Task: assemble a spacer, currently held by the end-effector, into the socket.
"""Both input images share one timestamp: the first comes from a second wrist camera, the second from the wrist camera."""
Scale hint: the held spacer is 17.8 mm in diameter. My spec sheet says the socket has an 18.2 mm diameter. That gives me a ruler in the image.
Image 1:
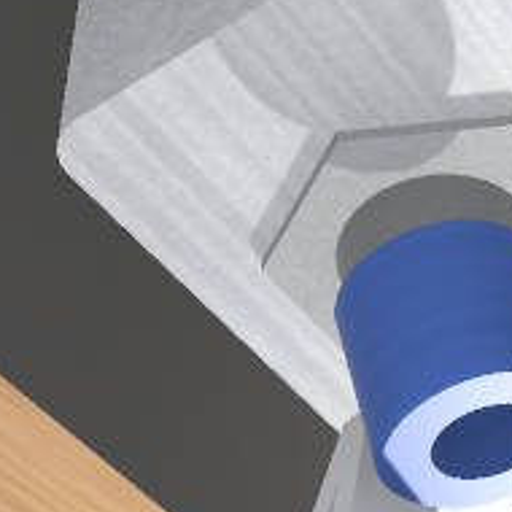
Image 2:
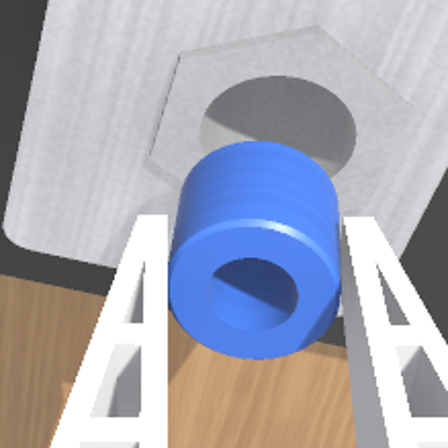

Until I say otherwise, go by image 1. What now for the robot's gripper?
Tilt the spacer's back end 7.9° to the left and 7.2° toward the viewer, pivoting on its leading end. Move the spacer 3.4 mm away from the viewer. Then slide it straight in.
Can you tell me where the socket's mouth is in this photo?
(437, 254)
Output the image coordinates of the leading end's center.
(439, 295)
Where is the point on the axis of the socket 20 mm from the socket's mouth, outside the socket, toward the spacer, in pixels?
(463, 421)
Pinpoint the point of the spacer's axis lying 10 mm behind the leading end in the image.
(471, 389)
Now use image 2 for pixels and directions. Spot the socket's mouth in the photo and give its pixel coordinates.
(277, 136)
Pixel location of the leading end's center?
(258, 208)
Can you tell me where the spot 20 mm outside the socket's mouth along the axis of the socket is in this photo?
(275, 266)
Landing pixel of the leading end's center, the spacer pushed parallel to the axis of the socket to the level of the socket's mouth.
(260, 154)
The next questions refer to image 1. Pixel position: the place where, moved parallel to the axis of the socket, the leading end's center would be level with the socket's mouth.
(429, 225)
